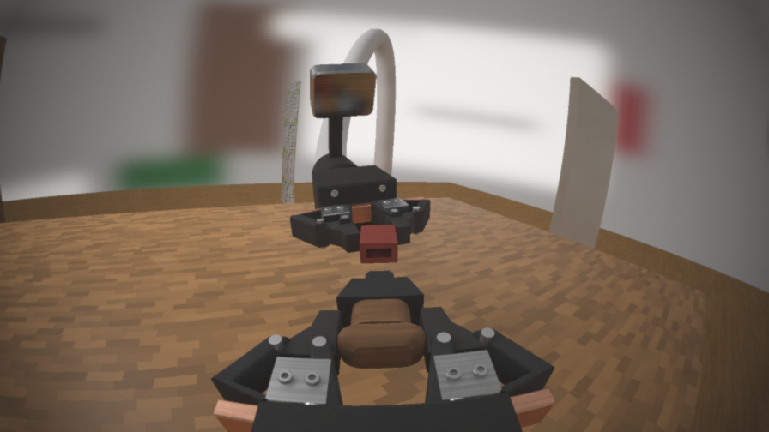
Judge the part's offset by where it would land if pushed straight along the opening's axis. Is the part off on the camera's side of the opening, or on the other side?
the other side

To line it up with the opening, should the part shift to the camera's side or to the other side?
the camera's side
